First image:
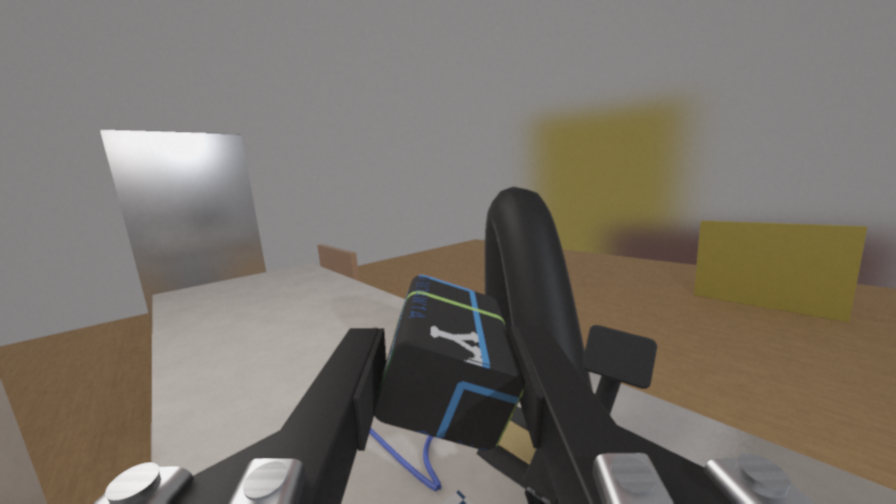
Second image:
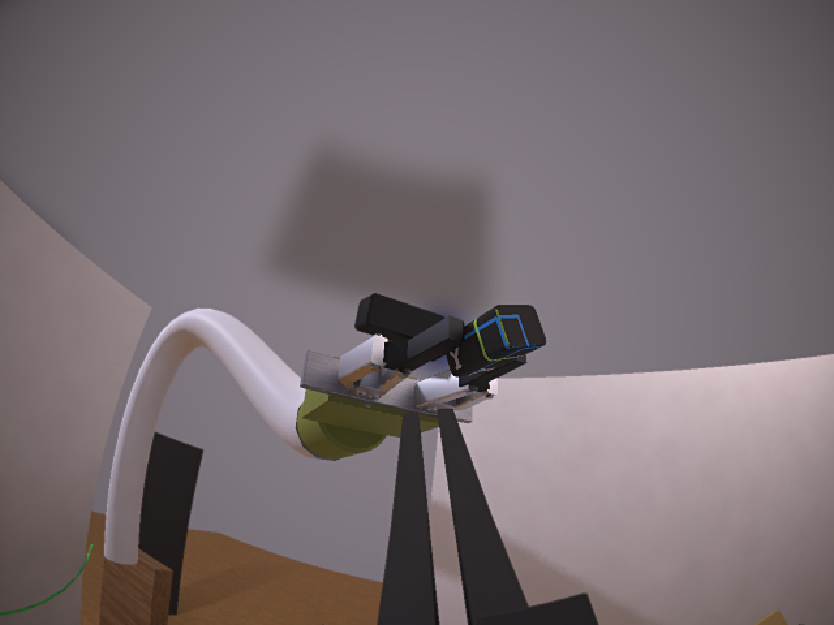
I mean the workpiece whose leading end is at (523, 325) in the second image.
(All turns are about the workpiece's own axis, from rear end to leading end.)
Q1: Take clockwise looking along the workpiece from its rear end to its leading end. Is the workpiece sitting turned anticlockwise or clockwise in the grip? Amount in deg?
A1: 20° clockwise
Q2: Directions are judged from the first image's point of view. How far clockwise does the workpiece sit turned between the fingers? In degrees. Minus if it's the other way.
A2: 20
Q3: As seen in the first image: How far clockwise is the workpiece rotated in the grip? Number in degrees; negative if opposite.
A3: 20
